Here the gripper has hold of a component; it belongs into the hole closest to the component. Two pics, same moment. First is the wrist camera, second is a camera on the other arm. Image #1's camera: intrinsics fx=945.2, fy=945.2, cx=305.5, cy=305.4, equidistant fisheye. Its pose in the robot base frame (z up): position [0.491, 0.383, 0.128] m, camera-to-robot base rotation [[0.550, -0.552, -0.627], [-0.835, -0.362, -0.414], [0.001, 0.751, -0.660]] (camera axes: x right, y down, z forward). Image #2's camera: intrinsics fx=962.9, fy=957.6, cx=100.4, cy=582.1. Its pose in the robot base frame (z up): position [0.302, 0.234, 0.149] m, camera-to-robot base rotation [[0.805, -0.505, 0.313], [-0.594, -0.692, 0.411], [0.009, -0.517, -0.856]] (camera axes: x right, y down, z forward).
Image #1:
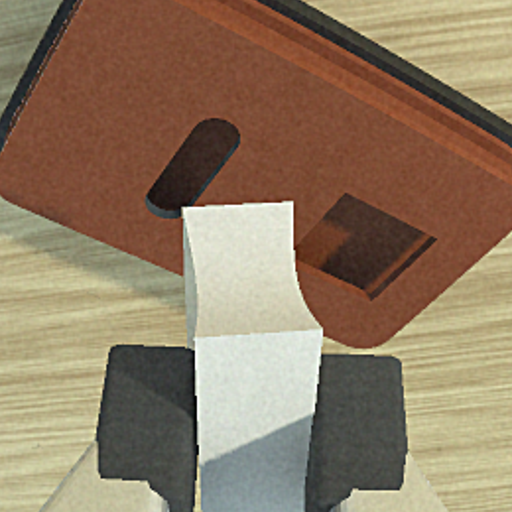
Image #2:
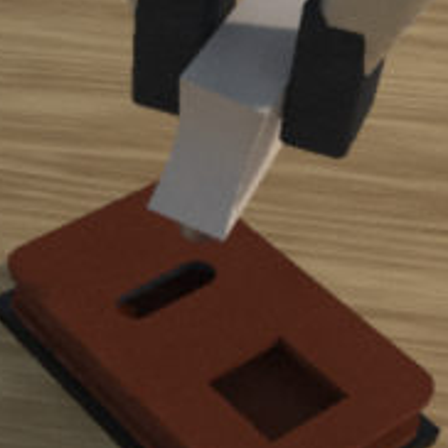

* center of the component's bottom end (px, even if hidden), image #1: (229, 276)
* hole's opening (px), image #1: (191, 171)
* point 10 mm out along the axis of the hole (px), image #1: (185, 214)
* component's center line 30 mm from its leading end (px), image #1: (254, 446)
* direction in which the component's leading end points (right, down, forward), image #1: [-0.15, -0.69, 0.70]
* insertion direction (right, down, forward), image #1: [0.00, -0.75, 0.66]
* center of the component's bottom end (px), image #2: (212, 207)
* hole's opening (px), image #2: (166, 289)
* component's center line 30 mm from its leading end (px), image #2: (265, 40)
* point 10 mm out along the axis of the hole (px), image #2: (170, 248)
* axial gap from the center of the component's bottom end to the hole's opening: 21.8 mm
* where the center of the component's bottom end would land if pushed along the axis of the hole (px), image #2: (200, 301)
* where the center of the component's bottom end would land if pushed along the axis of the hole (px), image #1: (237, 175)

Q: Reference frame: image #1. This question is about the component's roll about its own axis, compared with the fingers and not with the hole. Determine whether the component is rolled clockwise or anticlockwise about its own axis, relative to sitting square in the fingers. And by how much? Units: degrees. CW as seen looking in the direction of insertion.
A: 0 deg

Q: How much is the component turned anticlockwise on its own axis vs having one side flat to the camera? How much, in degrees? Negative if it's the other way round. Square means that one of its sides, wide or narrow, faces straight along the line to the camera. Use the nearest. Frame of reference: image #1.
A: -6

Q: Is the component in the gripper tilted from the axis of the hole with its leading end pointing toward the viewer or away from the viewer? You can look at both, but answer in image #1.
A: away

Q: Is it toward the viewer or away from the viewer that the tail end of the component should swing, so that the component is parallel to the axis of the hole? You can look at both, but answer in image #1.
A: away

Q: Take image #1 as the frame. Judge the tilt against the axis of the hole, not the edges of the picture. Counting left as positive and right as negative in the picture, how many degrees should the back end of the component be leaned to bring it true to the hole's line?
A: 8°

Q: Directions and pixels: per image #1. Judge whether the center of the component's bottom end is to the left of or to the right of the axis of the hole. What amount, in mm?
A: right, 7.3 mm

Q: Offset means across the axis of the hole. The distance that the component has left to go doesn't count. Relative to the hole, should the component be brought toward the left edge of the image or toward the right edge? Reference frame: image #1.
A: It should be brought toward the left edge.

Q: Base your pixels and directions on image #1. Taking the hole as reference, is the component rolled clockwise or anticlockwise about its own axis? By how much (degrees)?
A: anticlockwise, 30 deg

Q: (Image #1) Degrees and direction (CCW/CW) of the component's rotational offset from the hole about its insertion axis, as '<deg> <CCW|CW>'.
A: 30 CCW

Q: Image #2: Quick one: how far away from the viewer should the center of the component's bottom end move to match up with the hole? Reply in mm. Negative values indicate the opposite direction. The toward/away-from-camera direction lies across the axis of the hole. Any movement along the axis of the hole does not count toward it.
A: 2.7

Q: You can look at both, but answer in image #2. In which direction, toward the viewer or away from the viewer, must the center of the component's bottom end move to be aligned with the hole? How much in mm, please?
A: away, 2.7 mm
